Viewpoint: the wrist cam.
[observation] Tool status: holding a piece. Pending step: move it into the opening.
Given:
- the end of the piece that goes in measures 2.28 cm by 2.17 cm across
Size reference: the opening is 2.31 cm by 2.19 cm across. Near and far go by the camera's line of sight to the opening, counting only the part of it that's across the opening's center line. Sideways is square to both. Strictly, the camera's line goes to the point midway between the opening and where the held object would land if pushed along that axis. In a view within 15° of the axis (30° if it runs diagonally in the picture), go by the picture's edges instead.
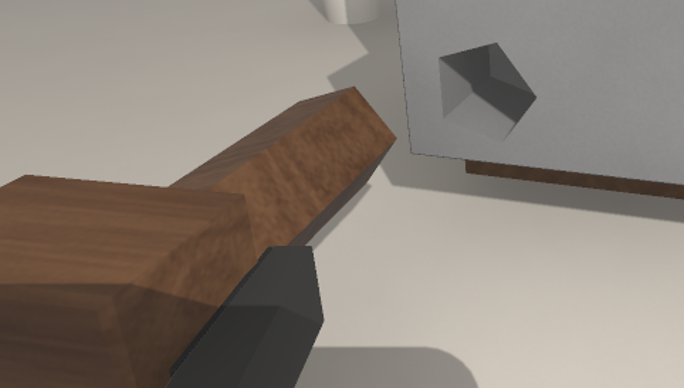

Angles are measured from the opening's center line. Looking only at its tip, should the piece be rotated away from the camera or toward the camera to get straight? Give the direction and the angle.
Toward the camera, 3.3°
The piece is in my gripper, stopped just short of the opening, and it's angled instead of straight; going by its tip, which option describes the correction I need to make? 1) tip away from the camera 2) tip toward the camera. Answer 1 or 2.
2
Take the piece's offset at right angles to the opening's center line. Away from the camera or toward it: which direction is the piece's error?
Away from the camera.
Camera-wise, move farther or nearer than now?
Nearer
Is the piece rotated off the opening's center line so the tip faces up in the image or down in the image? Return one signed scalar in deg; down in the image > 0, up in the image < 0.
-2.5
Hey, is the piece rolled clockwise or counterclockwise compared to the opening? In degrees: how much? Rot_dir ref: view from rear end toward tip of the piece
0.0°
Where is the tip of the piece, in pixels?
(344, 134)
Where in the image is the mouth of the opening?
(483, 92)
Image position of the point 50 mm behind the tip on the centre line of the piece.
(163, 283)
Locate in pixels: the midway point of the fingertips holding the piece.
(153, 284)
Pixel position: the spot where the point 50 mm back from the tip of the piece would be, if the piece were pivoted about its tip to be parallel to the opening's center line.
(142, 281)
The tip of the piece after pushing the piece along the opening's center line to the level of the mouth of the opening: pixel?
(366, 118)
